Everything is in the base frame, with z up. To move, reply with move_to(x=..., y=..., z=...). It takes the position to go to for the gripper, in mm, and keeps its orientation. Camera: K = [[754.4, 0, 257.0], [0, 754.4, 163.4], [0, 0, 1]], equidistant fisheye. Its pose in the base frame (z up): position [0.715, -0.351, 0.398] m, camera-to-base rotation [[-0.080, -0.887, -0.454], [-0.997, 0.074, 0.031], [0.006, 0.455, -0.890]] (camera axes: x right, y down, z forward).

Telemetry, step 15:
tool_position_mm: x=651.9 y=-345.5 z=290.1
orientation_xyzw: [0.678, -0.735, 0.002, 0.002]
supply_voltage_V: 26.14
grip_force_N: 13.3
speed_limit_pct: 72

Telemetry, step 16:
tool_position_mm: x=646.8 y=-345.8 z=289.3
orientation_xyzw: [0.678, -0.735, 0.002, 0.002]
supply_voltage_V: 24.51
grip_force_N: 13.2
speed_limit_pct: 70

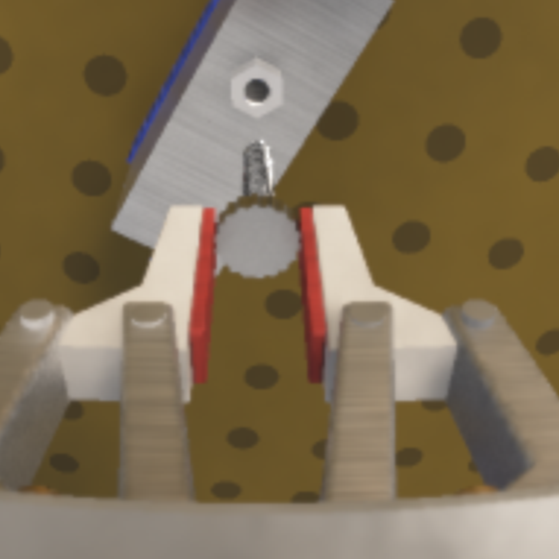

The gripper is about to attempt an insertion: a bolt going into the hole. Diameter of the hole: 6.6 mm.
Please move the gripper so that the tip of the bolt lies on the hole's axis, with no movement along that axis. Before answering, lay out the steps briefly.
Now at x=646.8 y=-345.8 z=289.3
Move by x=-4.1 y=0.3 z=0.0
x: 646.8 - 4.1 = 642.7
y: -345.8 + 0.3 = -345.5
z: 289.3 + 0.0 = 289.3
So: move_to(x=642.7, y=-345.5, z=289.3)

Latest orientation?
[0.678, -0.735, 0.002, 0.002]

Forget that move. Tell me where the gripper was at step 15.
x=651.9 y=-345.5 z=290.1

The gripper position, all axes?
x=646.8 y=-345.8 z=289.3
